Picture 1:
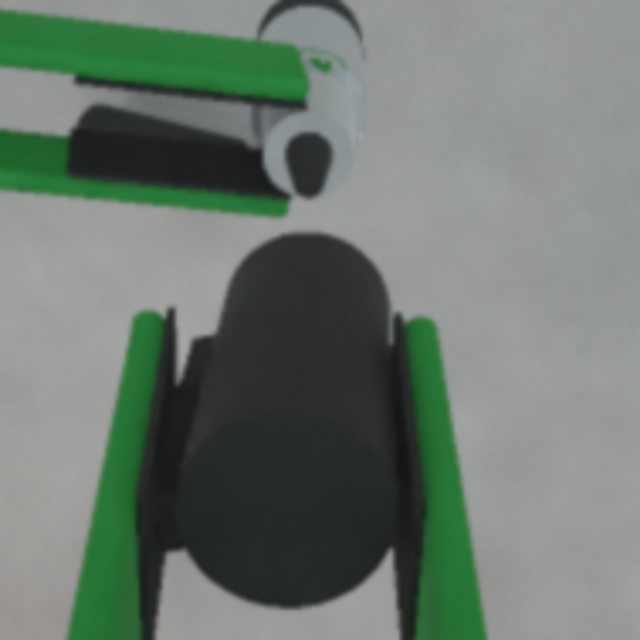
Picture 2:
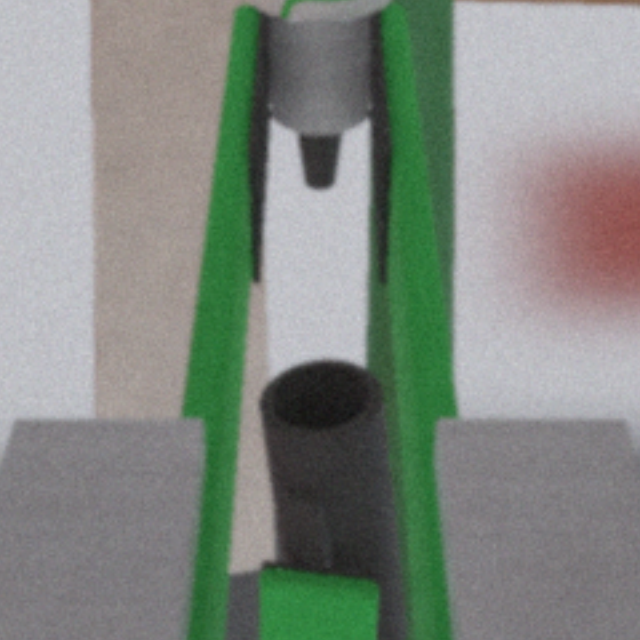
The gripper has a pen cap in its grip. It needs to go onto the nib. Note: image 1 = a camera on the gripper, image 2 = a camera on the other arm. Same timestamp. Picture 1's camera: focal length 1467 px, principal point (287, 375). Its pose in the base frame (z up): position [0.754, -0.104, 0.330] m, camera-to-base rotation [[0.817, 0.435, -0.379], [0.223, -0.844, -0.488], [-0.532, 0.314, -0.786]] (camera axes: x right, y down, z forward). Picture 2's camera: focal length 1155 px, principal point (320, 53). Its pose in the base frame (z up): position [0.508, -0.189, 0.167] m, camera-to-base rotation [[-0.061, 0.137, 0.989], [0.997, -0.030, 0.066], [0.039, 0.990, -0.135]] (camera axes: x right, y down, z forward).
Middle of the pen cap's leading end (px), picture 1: (307, 309)
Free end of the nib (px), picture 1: (308, 184)
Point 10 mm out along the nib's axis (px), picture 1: (308, 213)
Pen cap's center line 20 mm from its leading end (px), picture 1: (299, 379)
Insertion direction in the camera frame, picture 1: [0.01, -0.50, 0.87]
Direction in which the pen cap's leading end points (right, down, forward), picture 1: [0.05, -0.40, 0.91]
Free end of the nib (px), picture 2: (320, 182)
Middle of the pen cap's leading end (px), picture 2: (320, 396)
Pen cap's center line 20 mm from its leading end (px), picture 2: (333, 500)
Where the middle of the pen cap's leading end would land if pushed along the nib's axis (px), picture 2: (320, 182)
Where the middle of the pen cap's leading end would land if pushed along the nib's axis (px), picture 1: (308, 183)

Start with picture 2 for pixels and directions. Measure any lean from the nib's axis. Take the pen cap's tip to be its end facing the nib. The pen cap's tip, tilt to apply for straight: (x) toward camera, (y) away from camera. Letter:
x

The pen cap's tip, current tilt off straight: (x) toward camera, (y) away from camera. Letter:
y

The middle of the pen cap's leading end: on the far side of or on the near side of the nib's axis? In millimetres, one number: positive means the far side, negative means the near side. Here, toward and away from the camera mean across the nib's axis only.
-0.1

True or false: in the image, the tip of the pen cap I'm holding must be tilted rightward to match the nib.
True

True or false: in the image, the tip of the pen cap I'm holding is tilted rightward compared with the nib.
False
